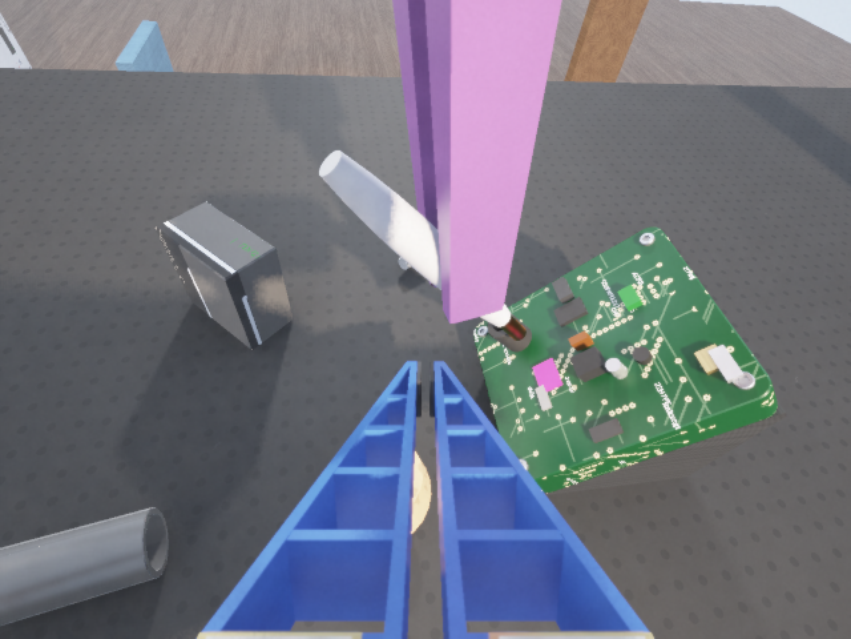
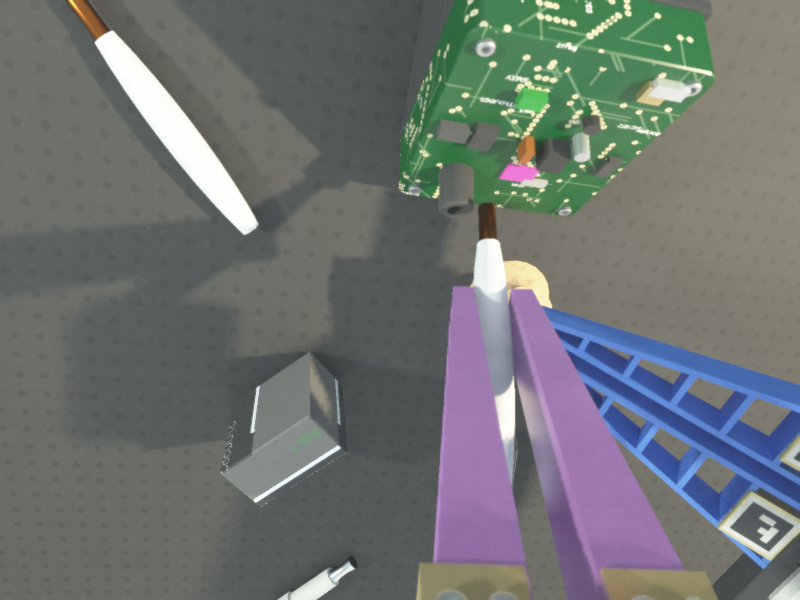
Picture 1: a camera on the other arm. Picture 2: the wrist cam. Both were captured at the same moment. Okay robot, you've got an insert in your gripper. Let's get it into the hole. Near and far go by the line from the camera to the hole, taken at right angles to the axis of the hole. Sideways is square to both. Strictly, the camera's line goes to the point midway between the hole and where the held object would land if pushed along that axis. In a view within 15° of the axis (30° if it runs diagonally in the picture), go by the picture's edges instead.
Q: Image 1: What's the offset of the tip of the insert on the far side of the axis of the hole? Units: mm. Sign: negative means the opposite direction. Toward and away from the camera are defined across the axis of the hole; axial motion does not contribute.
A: -10.0
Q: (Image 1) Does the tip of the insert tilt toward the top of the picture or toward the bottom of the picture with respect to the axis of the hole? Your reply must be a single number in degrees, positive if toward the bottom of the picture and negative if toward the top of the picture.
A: 1.9
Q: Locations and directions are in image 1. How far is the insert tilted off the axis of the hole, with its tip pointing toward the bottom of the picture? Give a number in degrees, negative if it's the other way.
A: 1.9
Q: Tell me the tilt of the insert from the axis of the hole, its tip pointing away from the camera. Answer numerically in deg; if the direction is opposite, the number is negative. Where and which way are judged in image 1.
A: 0.9
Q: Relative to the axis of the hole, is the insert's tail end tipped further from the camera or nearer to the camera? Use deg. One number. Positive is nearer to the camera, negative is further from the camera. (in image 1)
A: 0.9
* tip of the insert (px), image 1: (519, 333)
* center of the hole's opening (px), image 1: (499, 323)
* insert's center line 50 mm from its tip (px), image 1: (435, 258)
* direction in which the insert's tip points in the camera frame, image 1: [0.60, 0.43, 0.68]
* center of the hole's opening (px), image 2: (456, 210)
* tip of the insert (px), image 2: (486, 206)
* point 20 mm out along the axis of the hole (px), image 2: (456, 267)
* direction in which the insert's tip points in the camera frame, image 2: [0.02, -0.93, 0.37]
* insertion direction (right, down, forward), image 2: [0.03, -0.94, 0.34]
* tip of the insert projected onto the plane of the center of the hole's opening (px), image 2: (486, 205)
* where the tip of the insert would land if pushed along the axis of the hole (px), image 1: (519, 334)
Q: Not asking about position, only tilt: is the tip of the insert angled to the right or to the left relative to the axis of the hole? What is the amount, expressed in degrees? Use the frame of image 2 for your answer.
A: left, 0.6°
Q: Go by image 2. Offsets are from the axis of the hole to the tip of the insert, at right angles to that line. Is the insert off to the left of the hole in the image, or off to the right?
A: It's off to the right.
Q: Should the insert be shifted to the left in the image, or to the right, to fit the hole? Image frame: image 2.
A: It should be shifted to the left.
